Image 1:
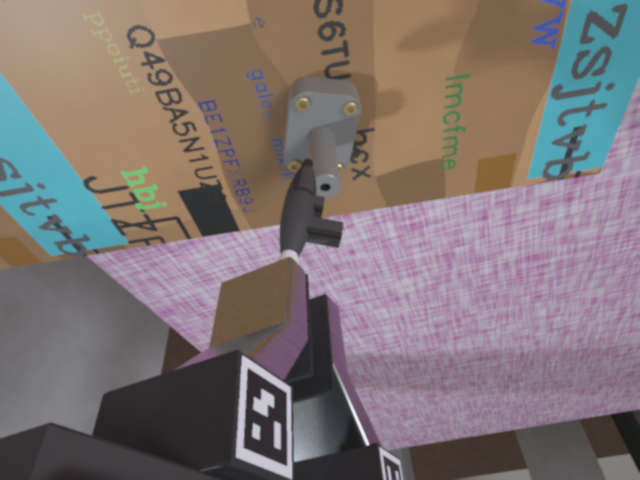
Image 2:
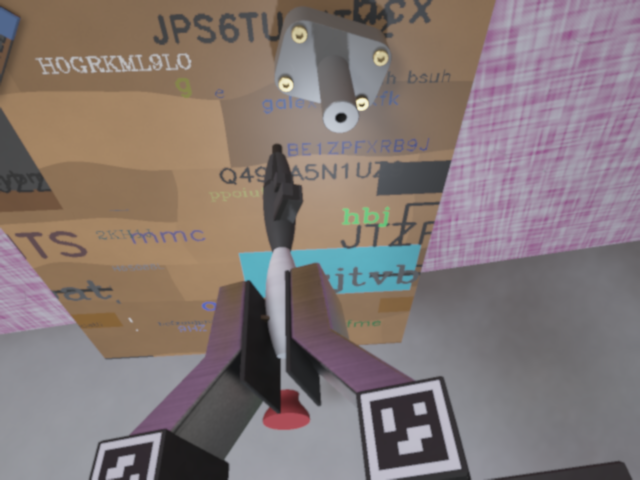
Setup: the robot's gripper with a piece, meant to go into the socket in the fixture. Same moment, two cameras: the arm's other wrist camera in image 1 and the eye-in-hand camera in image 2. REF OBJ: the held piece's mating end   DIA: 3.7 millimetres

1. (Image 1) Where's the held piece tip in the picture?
(308, 162)

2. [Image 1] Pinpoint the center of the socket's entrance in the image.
(325, 187)

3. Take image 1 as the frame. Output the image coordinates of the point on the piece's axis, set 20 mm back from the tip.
(300, 201)

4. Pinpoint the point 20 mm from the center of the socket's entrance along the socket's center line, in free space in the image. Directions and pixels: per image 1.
(328, 221)

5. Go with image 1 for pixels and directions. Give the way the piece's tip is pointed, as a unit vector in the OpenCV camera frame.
[0.12, -0.78, 0.62]

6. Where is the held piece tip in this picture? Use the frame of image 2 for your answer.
(277, 146)

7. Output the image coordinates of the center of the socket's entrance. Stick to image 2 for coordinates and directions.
(341, 117)

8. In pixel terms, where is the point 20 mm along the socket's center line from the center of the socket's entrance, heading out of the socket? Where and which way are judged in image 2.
(346, 151)

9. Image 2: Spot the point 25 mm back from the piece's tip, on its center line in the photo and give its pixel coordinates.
(279, 204)

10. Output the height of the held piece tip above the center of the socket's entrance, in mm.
11.3

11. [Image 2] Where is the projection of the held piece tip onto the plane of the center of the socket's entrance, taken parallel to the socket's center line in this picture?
(277, 128)

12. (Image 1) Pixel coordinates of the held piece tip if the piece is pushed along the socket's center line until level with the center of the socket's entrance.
(306, 143)

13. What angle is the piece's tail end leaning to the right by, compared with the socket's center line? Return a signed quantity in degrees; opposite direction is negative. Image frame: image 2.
1

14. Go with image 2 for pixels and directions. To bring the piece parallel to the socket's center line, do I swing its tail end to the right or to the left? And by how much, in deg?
1 degree left

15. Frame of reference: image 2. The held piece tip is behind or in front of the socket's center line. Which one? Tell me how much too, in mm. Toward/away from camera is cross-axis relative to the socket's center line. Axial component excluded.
2.4 mm behind

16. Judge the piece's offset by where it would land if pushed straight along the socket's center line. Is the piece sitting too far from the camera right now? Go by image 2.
Yes

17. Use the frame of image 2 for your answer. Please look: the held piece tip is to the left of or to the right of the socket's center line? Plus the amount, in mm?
23.6 mm left

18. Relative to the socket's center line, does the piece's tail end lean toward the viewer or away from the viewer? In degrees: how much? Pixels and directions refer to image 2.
11 degrees away
